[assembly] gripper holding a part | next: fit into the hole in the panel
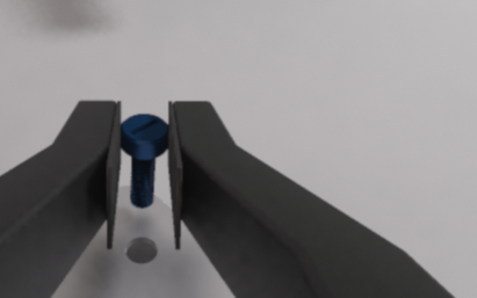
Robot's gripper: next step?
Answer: Swing the part's upper end 2° toward the camera, pivoting on its leading end. Shift the part 11.5 mm toward the camera. Then slide it straight in.
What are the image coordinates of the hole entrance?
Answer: (141, 250)
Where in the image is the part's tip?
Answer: (141, 200)
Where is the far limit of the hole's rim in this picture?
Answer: (141, 237)
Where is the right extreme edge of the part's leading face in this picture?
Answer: (153, 200)
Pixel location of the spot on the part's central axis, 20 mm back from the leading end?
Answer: (144, 136)
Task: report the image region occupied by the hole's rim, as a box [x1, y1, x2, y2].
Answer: [125, 237, 157, 263]
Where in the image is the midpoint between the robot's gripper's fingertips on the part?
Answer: (144, 132)
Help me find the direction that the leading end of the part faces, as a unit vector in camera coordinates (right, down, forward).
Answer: [-0.04, 0.87, 0.49]
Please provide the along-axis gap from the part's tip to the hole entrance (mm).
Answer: 4.2 mm
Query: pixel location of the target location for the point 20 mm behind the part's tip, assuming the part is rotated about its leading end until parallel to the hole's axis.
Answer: (142, 138)
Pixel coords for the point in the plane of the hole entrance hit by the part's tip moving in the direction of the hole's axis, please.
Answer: (141, 212)
